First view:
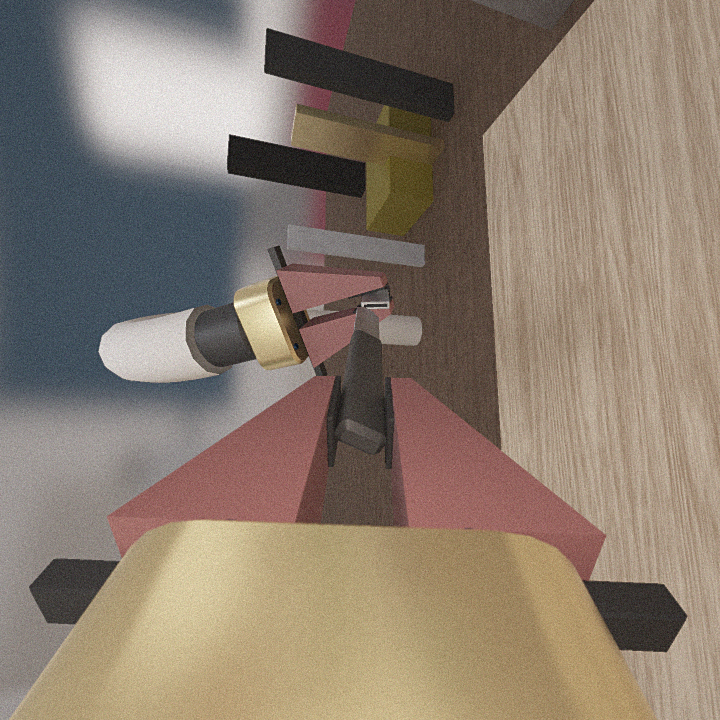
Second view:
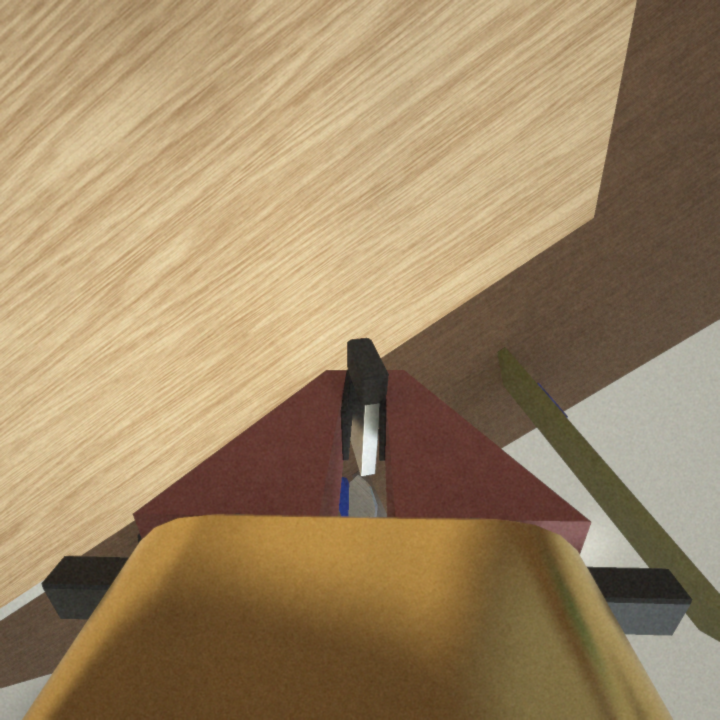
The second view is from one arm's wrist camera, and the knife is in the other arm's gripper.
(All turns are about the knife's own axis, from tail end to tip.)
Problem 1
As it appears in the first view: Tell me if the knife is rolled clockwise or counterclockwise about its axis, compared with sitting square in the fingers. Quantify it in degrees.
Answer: 26.4° clockwise
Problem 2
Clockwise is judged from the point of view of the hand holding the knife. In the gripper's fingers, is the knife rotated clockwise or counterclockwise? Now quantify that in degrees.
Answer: 26.4° clockwise
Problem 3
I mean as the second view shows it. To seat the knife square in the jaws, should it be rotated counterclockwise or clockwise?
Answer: clockwise
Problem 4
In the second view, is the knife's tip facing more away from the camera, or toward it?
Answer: toward
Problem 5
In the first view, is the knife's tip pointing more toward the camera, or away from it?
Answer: away
